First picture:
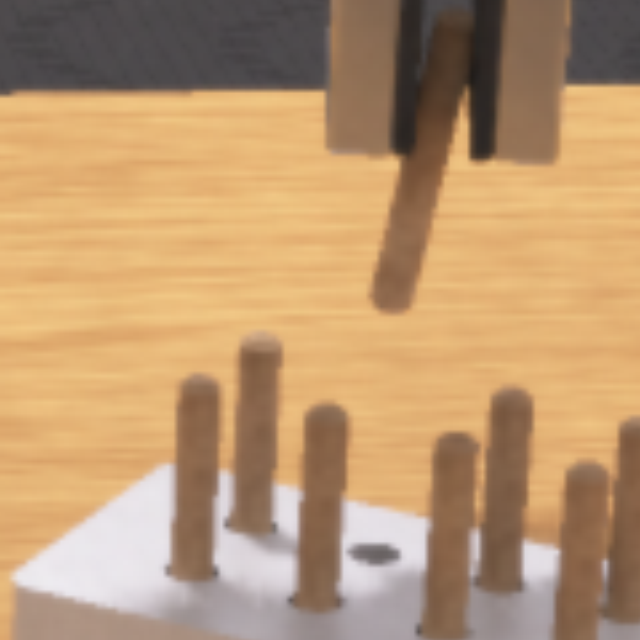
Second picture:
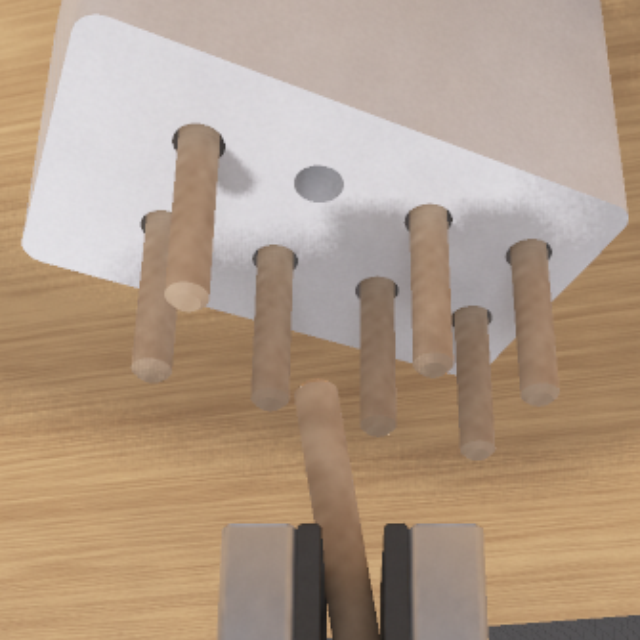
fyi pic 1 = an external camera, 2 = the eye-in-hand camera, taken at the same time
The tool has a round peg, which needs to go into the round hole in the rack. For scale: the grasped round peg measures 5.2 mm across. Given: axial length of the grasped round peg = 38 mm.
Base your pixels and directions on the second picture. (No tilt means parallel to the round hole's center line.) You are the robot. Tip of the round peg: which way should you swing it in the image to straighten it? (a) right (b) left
a

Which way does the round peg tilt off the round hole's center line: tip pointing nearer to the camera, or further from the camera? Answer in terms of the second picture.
Nearer

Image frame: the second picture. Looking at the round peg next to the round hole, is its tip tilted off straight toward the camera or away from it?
Its tip is tilted off toward the camera.

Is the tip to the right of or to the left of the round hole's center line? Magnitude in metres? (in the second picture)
Left, 0.0001 m
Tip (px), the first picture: (389, 307)
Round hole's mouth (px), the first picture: (374, 553)
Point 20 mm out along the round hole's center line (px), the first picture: (383, 398)
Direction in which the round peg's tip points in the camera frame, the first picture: [-0.22, 0.86, 0.47]
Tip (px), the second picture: (314, 386)
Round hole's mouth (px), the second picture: (318, 184)
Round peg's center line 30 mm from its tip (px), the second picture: (353, 623)
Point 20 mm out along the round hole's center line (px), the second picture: (316, 309)
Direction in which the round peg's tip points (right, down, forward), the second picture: [-0.16, -0.93, 0.33]
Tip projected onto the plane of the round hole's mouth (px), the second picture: (318, 183)
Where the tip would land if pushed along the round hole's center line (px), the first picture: (373, 553)
